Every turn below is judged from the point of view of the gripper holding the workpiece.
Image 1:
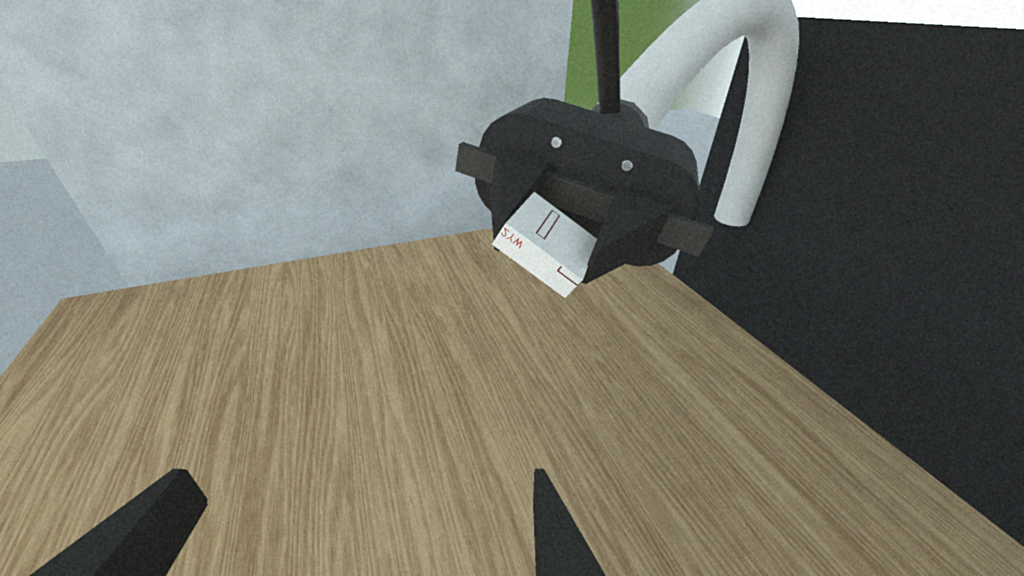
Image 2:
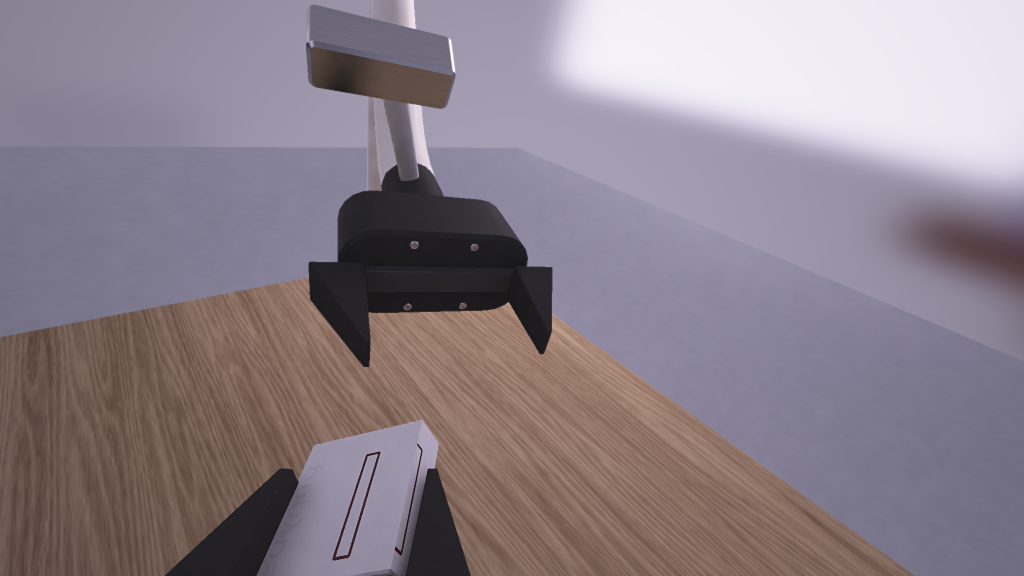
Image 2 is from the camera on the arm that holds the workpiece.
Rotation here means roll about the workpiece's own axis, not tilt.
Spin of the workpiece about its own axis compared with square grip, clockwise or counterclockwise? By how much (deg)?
19° counterclockwise
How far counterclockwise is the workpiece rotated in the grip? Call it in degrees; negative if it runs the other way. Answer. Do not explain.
19
